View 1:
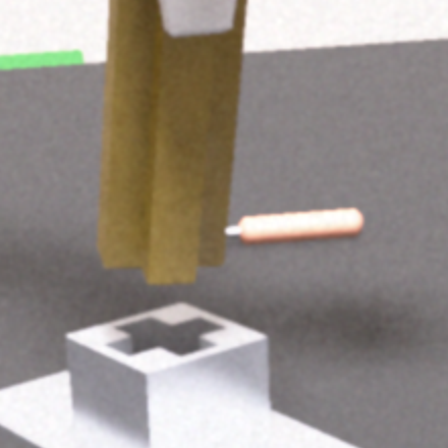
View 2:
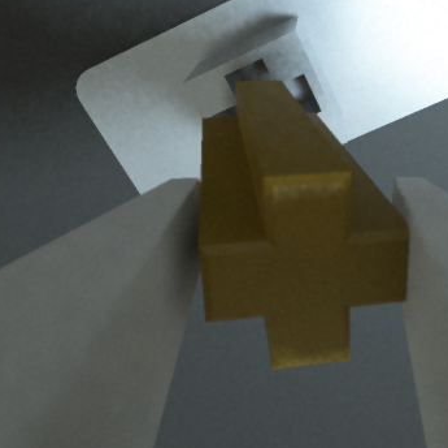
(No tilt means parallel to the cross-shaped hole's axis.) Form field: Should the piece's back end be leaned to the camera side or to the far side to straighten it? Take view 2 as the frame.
The back end should be leaned 7.6° to the far side.
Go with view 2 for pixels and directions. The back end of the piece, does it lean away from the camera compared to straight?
No
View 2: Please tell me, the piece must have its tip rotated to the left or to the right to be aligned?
To the right.
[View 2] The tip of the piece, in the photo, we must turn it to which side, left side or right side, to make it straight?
right
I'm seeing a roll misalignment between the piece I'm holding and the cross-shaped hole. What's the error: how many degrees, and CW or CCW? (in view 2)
24.5° CW
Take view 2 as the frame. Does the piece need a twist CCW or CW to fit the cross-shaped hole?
It needs a 24.5° twist CCW.
